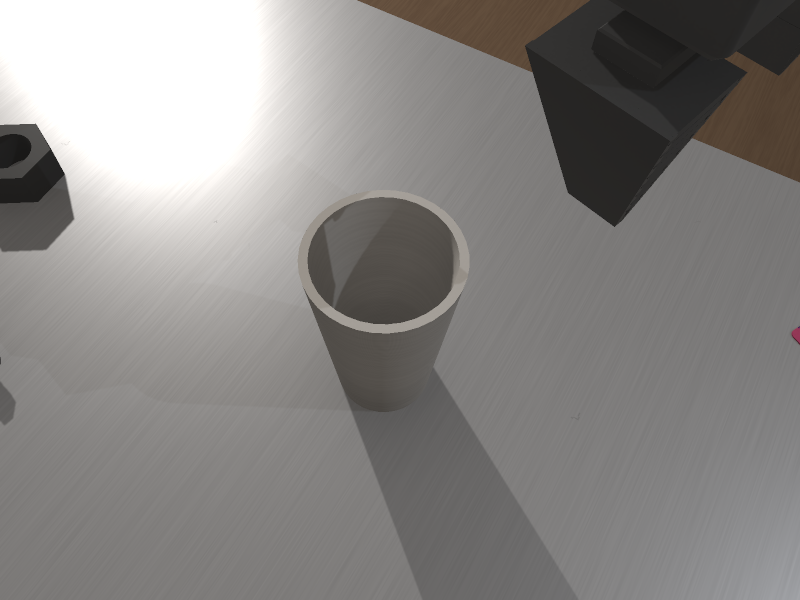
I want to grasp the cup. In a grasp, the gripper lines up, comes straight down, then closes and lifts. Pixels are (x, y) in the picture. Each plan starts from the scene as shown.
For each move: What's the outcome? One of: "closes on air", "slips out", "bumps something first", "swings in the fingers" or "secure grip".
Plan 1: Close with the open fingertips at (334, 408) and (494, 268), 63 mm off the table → secure grip
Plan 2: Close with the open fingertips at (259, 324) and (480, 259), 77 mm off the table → secure grip
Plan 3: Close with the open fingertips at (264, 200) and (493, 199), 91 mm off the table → slips out
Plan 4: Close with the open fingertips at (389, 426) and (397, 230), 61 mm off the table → secure grip
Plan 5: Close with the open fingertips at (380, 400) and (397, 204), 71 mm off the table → secure grip
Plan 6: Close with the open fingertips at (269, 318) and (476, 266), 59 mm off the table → secure grip
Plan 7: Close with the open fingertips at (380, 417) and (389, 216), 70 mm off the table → secure grip
